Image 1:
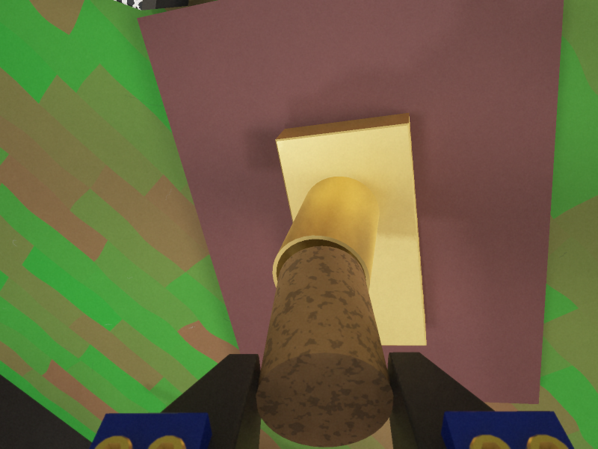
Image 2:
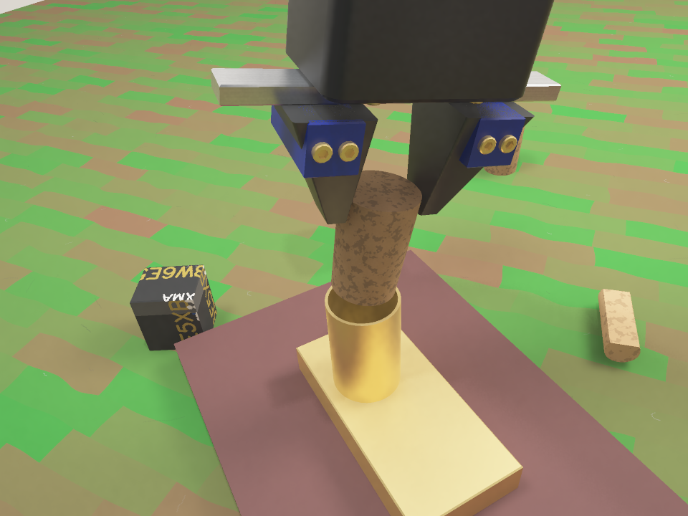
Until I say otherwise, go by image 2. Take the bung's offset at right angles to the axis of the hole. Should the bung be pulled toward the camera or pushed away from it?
pulled

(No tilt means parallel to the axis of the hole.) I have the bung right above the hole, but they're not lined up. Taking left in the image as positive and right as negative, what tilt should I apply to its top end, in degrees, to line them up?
10.4°

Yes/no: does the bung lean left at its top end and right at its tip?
no

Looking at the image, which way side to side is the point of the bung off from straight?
Left

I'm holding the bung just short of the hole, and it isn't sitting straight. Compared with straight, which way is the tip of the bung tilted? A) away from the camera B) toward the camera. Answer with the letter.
B

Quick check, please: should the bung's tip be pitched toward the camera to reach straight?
No
